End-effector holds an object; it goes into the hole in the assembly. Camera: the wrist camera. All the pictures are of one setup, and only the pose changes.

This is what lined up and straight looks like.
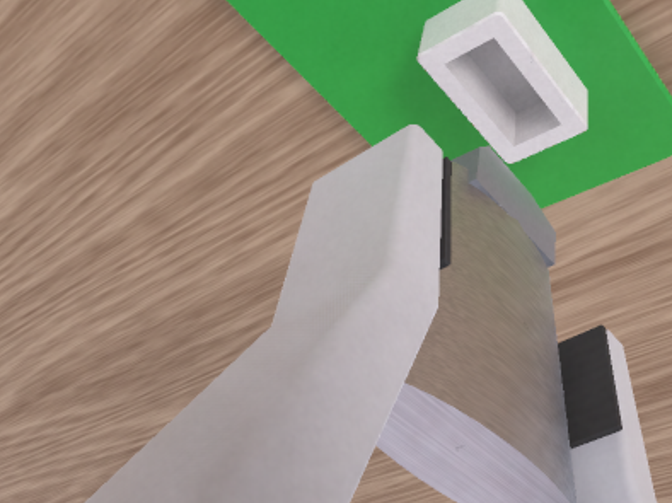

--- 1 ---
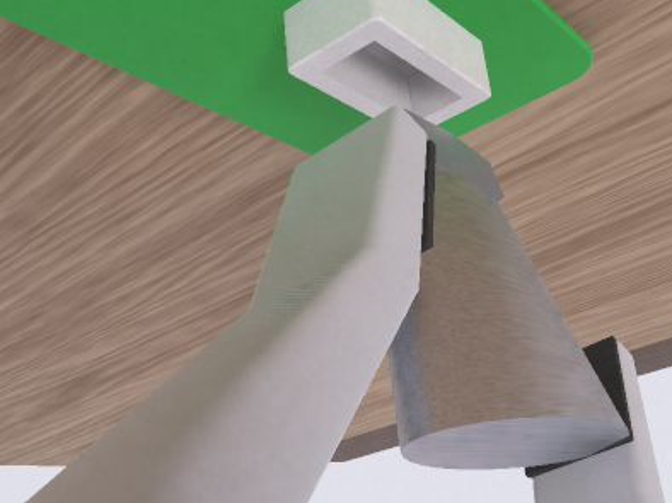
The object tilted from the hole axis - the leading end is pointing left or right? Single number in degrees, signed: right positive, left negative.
-10.4
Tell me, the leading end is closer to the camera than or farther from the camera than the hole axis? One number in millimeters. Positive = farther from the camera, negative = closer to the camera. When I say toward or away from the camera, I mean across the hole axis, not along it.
-1
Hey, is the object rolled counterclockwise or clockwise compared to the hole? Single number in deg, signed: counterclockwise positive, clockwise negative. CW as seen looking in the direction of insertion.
1.8
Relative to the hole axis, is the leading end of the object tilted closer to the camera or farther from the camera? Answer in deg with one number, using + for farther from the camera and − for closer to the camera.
5.8
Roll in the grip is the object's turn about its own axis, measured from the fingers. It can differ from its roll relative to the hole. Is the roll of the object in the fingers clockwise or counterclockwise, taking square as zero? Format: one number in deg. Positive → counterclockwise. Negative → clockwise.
7.1
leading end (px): [412, 130]
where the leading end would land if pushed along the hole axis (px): [405, 80]
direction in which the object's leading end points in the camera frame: [-0.32, -0.82, 0.47]

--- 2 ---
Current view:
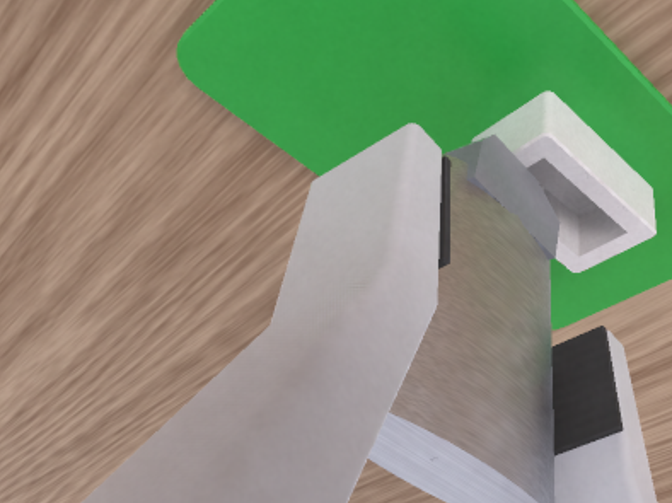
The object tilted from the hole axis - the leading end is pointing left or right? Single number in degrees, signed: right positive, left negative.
4.7
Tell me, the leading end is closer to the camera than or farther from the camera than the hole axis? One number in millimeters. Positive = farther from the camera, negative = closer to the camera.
-11
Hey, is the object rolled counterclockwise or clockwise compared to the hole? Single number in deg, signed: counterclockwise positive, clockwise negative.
-8.3
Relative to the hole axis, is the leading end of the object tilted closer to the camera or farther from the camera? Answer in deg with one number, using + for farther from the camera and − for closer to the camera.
-7.2
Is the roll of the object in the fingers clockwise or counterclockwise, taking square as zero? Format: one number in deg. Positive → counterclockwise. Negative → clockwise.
-0.2
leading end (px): [502, 162]
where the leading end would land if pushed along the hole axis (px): [502, 159]
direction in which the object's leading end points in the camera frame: [0.17, -0.80, 0.57]

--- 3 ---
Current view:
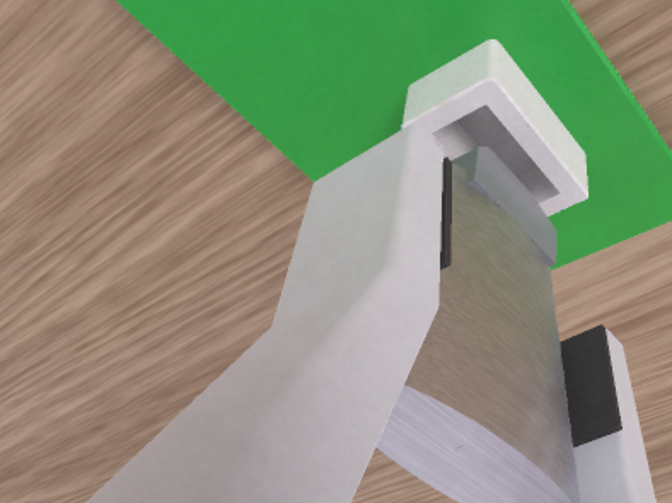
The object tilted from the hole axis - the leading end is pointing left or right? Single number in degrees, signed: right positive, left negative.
2.6
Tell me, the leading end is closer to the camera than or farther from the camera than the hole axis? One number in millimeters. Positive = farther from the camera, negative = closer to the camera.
0
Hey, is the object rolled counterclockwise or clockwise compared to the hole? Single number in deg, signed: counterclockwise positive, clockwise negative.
1.5
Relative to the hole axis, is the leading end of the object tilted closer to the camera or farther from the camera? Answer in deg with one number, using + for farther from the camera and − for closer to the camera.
-2.1
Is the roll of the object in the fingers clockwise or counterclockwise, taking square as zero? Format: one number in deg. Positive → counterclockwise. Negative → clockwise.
1.5
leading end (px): [496, 177]
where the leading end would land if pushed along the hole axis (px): [496, 165]
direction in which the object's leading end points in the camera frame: [0.09, -0.73, 0.68]

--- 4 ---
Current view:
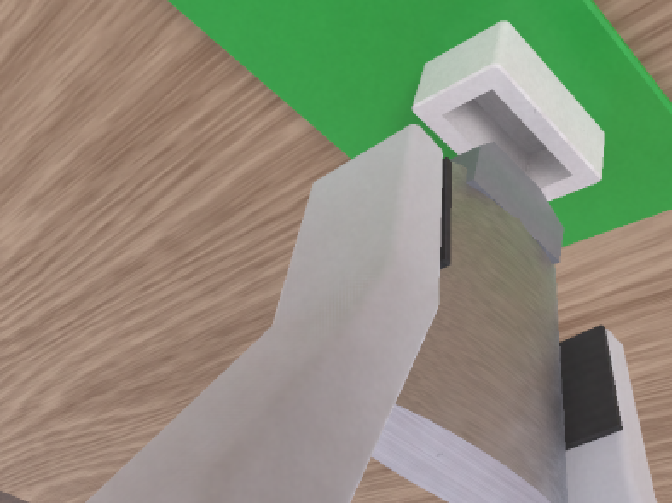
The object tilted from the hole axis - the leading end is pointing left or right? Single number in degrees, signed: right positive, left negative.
0.1
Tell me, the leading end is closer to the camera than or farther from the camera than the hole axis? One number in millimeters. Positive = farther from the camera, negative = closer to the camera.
0
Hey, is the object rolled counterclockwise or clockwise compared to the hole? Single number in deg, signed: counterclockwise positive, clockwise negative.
0.0
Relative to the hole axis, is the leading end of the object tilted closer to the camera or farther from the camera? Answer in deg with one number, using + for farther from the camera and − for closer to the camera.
0.0
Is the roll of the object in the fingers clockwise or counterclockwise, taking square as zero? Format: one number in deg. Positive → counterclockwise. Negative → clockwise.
3.4
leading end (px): [503, 171]
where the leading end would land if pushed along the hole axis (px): [508, 146]
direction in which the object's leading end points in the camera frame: [0.16, -0.77, 0.62]

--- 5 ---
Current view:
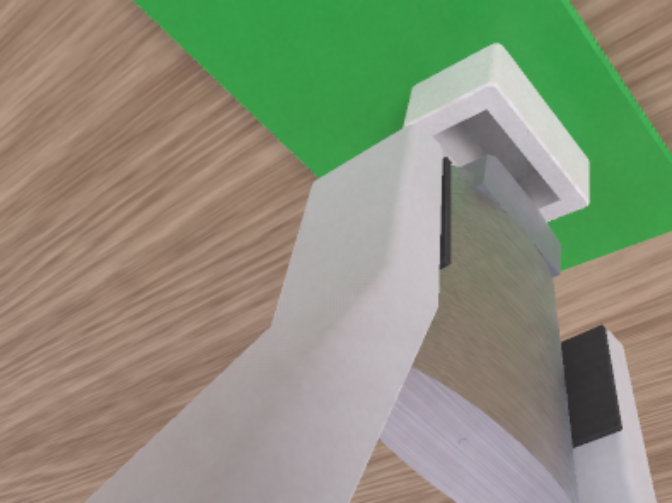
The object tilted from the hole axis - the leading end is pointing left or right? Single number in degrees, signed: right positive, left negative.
0.8
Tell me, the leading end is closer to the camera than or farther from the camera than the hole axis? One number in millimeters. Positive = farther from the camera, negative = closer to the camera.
2
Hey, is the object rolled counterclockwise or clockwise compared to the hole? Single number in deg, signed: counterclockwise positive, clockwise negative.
0.3
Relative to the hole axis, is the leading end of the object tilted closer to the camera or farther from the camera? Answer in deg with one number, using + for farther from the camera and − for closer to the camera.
2.9
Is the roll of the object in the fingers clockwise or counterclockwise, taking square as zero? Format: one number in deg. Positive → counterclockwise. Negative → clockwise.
-0.1
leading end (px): [502, 188]
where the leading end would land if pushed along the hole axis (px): [503, 180]
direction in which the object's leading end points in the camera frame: [0.11, -0.68, 0.73]

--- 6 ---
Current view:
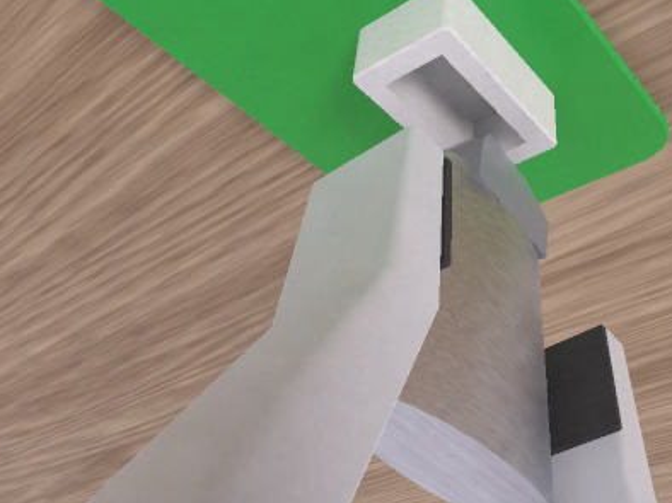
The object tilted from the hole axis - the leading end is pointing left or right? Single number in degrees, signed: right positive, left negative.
5.2
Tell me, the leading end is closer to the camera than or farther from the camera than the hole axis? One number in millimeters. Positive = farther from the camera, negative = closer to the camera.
8
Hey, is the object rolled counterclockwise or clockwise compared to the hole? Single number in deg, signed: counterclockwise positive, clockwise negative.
-5.7
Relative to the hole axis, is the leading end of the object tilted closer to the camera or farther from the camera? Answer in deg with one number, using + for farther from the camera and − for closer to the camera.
0.0
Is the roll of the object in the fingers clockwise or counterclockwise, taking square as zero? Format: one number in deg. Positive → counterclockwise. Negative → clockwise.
-6.1
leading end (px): [493, 162]
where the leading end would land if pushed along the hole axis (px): [493, 150]
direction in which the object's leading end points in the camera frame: [0.11, -0.80, 0.60]

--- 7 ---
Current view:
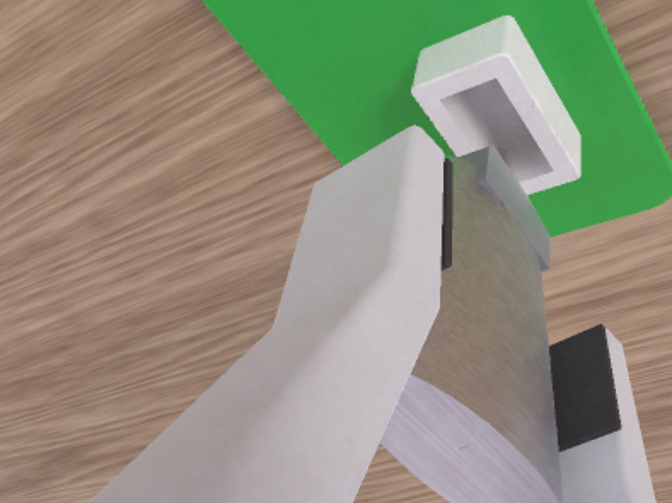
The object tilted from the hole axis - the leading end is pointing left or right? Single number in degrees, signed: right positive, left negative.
0.0
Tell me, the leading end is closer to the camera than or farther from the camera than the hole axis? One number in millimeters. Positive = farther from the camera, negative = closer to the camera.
0
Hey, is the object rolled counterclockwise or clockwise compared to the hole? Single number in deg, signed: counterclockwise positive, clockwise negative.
0.0
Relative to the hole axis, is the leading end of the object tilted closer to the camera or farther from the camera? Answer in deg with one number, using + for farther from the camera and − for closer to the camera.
0.0
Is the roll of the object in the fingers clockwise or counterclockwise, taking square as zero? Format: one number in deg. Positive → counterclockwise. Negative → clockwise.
-6.7
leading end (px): [496, 176]
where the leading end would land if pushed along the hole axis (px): [500, 135]
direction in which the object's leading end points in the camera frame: [0.09, -0.73, 0.68]
